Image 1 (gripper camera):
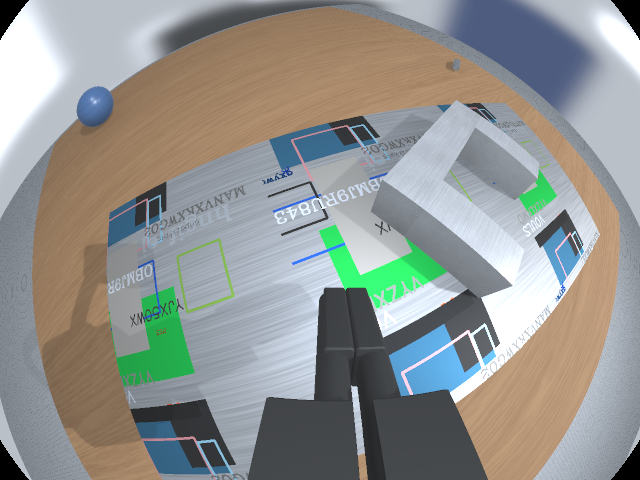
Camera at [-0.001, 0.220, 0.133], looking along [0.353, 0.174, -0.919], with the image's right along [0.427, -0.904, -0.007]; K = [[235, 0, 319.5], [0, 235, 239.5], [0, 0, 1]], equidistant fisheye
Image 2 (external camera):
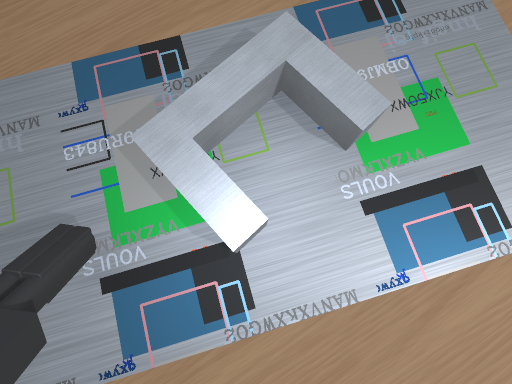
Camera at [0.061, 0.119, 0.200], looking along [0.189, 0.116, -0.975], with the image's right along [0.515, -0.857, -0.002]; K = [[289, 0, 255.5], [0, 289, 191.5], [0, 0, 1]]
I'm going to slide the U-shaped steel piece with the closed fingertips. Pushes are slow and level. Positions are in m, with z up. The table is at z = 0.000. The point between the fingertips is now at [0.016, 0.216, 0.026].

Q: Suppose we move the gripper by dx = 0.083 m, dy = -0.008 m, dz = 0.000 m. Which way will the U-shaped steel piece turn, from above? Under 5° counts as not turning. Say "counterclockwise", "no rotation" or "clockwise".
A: clockwise

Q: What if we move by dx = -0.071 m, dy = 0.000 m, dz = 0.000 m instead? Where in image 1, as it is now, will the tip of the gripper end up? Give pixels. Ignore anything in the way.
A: [277, 437]

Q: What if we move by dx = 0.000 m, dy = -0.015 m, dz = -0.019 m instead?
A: [366, 320]

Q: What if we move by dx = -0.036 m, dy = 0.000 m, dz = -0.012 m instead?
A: [311, 371]

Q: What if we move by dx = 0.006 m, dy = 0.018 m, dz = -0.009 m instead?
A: [314, 282]
